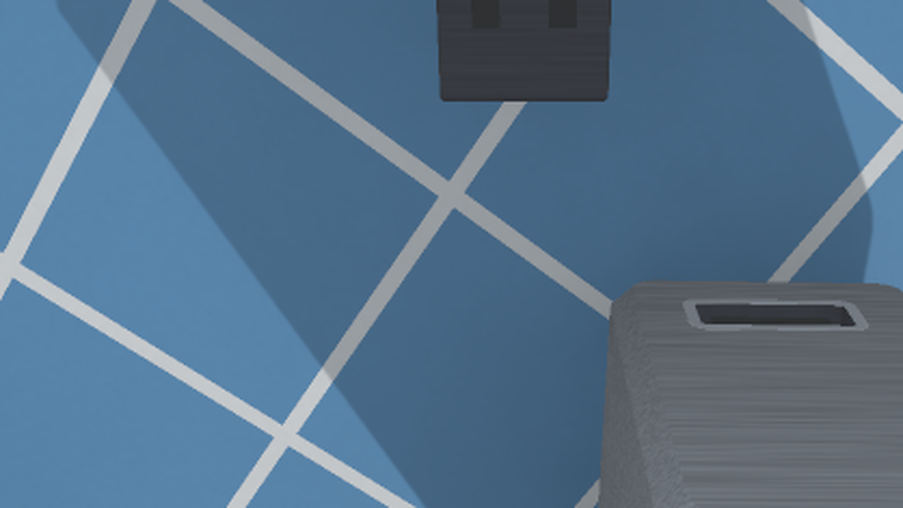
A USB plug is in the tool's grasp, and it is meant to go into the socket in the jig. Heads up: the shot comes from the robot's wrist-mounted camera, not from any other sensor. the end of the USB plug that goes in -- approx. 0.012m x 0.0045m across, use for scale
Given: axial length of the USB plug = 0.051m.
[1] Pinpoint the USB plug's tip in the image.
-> (524, 96)
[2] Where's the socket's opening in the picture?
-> (774, 314)
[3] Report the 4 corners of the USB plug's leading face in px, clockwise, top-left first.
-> (443, 90), (605, 90), (608, 102), (439, 102)
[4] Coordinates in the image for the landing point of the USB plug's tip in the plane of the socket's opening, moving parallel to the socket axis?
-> (520, 307)
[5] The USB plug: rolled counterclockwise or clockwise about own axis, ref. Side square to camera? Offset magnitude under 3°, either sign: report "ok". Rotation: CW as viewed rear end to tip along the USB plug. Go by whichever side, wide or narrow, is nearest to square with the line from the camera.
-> ok
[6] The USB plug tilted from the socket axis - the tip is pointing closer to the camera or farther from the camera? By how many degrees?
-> 1.1° closer
